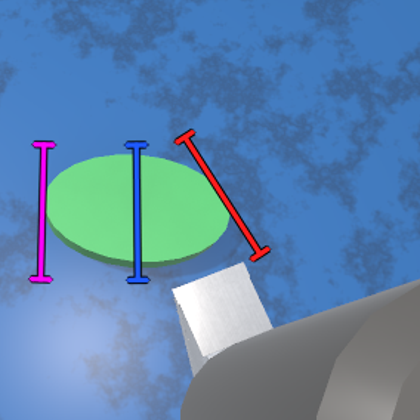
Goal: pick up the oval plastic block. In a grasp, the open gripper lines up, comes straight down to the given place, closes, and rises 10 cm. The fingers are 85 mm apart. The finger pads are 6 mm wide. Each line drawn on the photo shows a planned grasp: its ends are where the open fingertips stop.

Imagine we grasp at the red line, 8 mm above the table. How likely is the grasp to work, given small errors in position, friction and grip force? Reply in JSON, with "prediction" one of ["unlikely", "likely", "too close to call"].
{"prediction": "unlikely"}
